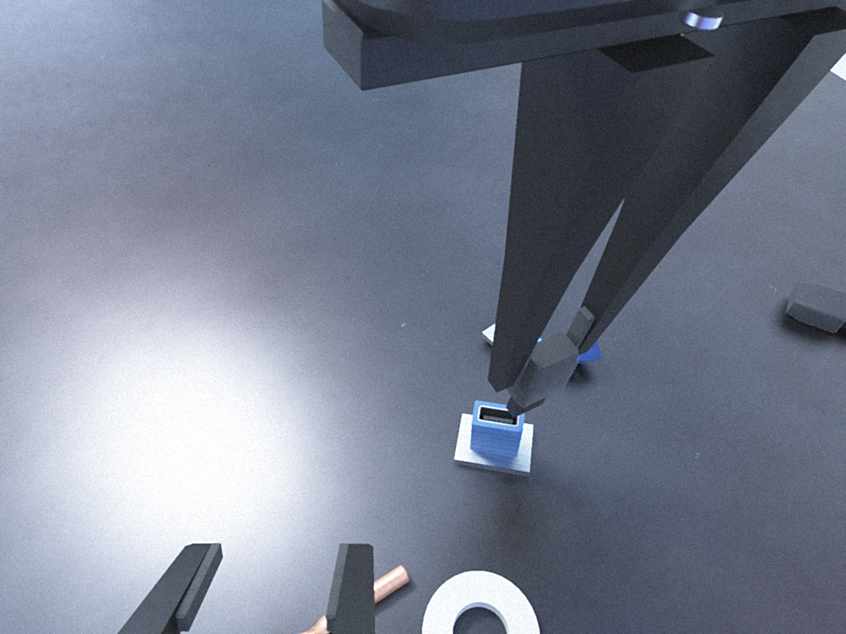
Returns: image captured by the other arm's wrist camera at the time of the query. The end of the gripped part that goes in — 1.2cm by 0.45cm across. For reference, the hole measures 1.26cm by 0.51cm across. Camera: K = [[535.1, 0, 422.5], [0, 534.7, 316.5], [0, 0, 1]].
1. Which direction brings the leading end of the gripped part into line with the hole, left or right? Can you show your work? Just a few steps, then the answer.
Tip at [524, 405], hole at [498, 415]
Gap along the axis ≈ 7.3 mm
Pushed straight in, it lands at [521, 417]
Its miss has a component of 23.3 px right
Scale that way ≈ 3.07 px/mm
Offset = 23.3 / 3.07 = 7.6 mm
=> left
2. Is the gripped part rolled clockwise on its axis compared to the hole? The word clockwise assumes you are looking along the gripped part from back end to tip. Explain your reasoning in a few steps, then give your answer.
Across its tip, its midline runs from [520, 400] to [528, 411]
Matched to the hole, that would run from [524, 399] to [523, 411]
So it's rolled about 40° counterclockwise
=> no
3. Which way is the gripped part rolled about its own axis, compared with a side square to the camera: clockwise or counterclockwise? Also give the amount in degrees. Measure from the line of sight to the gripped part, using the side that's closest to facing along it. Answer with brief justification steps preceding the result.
Across its tip, its midline runs from [520, 400] to [528, 411]
Square to the camera, that would run from [517, 402] to [530, 409]
So it's rolled about 32° clockwise
=> clockwise, 32 deg
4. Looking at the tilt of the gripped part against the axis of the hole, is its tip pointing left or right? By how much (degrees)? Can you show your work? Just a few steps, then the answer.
Tip at [524, 405]
30 mm back along its center line: [550, 351]
If it were straight, that would be at [536, 348]
The difference has a component of 14.7 px right
At about 3.68 px/mm, that's 14.7 / 3.68 = 4.0 mm
Its back end leans asin(4.0 / 30) = 8° that way, so its tip points left
=> left, 8 deg
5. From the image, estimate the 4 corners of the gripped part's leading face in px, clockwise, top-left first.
[505, 407], [535, 393], [543, 404], [513, 418]
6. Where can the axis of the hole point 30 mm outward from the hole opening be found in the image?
[506, 362]
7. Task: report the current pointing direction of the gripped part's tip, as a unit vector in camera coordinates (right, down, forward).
[-0.10, 0.63, 0.77]
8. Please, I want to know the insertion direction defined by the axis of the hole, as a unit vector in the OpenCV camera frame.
[0.03, 0.66, 0.75]
